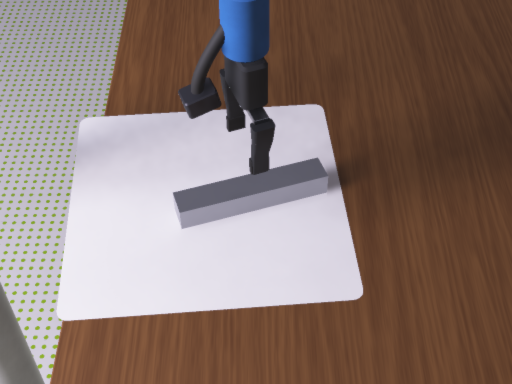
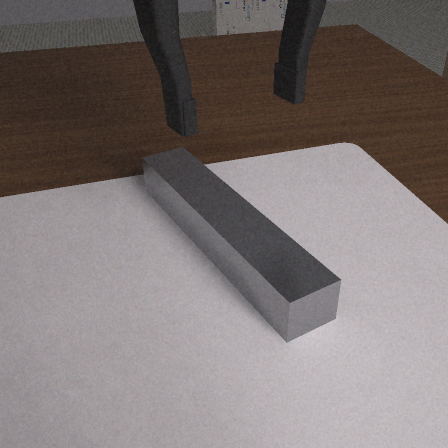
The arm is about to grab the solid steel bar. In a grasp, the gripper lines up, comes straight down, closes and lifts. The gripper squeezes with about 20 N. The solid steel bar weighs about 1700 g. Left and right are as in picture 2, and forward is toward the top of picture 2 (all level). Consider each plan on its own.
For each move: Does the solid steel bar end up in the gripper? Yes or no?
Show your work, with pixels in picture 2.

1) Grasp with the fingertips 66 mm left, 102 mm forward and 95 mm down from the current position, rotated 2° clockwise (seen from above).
Open fingertips: (120, 180) and (193, 158)
Their height above the table: 5 mm
Way in: clear.
Between the pads: nothing. They close 9 mm to the side of it.
Answer: No

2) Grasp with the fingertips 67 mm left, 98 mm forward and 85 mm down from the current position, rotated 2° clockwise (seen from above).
Open fingertips: (117, 172) and (192, 150)
Their height above the table: 15 mm
Way in: clear.
Between the pads: nothing. They close 6 mm to the side of it.
Answer: No
